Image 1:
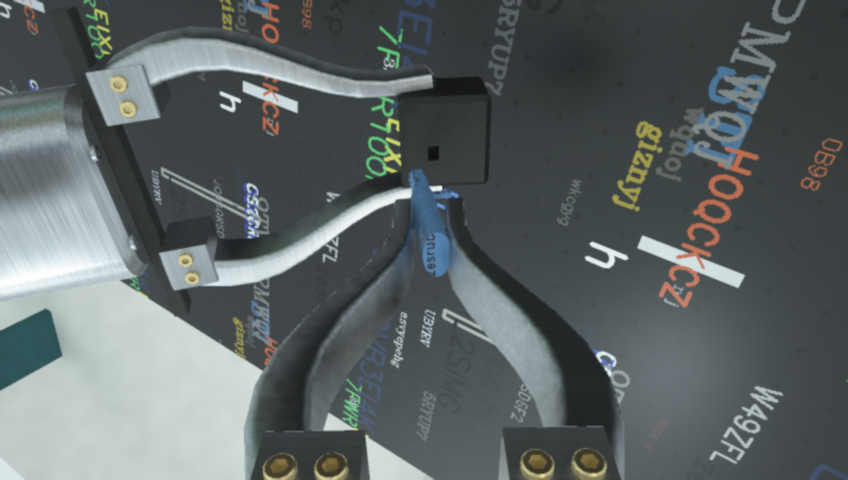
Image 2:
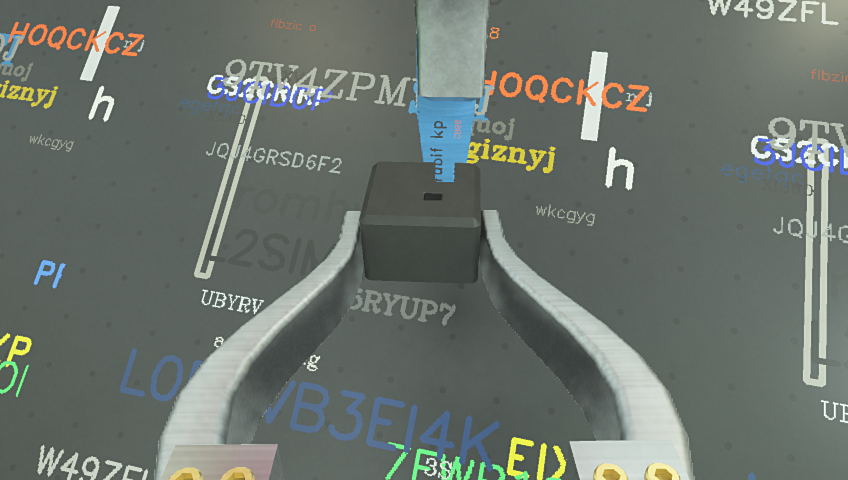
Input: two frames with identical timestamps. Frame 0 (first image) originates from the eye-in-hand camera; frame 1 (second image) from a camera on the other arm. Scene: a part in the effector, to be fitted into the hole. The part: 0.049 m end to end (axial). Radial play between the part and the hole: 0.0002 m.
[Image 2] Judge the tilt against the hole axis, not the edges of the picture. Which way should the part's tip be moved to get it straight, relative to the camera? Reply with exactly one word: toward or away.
away
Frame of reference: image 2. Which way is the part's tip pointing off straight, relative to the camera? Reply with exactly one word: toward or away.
toward
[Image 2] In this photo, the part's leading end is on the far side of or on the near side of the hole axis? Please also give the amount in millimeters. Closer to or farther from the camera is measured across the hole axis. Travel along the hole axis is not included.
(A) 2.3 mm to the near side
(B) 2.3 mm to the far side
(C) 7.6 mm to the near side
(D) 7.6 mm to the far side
C
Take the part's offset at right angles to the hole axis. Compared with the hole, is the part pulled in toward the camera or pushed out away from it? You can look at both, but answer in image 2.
Pulled in
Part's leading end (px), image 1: [414, 177]
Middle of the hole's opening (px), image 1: [433, 153]
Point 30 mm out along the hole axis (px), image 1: [440, 191]
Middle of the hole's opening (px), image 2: [432, 196]
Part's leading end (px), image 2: [444, 178]
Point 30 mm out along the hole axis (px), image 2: [431, 100]
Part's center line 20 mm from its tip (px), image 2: [445, 107]
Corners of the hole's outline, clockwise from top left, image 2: [423, 192], [442, 192], [441, 200], [422, 199]
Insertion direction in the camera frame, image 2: [0.02, 0.78, 0.63]
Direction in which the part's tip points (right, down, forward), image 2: [0.01, 0.83, 0.56]
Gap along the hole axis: 10.9 mm
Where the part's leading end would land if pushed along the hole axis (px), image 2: [444, 211]
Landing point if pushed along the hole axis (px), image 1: [413, 164]
